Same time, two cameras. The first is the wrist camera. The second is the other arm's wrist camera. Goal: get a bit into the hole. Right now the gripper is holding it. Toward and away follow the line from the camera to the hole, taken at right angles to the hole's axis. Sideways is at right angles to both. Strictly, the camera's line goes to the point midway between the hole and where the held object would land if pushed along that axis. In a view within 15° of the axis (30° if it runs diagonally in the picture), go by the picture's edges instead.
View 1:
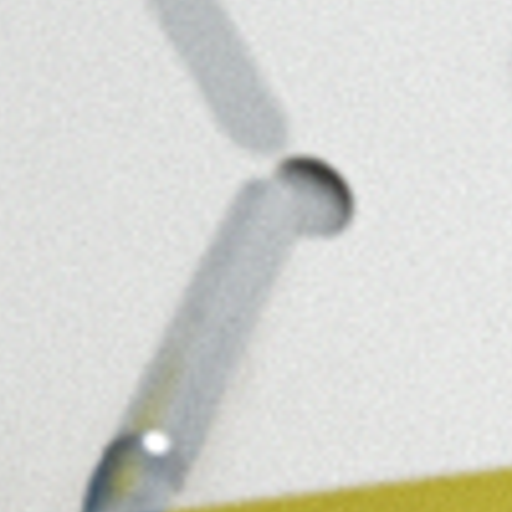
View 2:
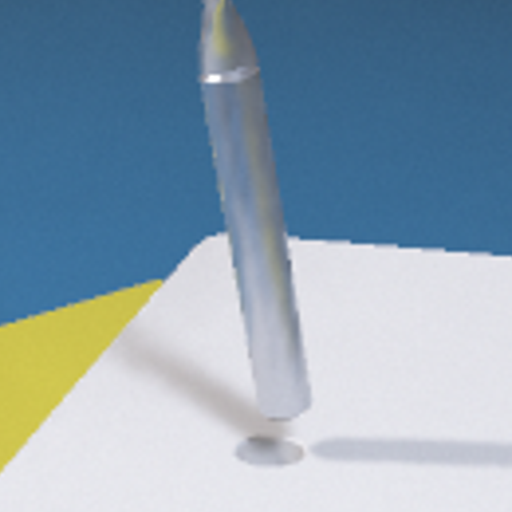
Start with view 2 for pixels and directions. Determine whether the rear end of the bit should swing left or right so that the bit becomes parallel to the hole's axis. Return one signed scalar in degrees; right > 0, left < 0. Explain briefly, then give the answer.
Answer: Leading end at (286, 409)
30 mm back along its center line: (226, 57)
If it were straight, that would be at (283, 45)
The difference has a component of 56.6 px left
At about 13.47 px/mm, that's 56.6 / 13.47 = 4.2 mm
Its rear end leans asin(4.2 / 30) = 8° that way, so its leading end points right
So: 8

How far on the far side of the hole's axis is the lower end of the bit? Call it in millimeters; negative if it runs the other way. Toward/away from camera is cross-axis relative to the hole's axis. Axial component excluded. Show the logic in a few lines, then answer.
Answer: View 2: leading end at (286, 409), hole at (271, 450)
View 1: leading end at (270, 205), hole at (307, 197)
Let g be the gap along the axis, d the offset away from view 2's camera, and s the offset to the right in view 2
s ≈ 1.2 mm
In view 2 it looks 3.3 mm out along the axis: 0.9 g + 0.43 d = 3.3
In view 1 it looks 1.8 mm out along the axis: 0.55 g + 0.79 d - 0.27 s = 1.8
Solving: g = 3.6 mm, d = 0.2 mm
So: 0.2

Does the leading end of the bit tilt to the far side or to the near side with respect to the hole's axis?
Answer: far side
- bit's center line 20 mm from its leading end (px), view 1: (186, 379)
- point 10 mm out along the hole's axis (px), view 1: (246, 264)
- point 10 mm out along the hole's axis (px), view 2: (270, 336)
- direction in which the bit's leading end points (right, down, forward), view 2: [0.17, 0.84, 0.51]
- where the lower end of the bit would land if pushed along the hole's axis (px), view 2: (286, 448)
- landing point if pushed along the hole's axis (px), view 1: (292, 182)
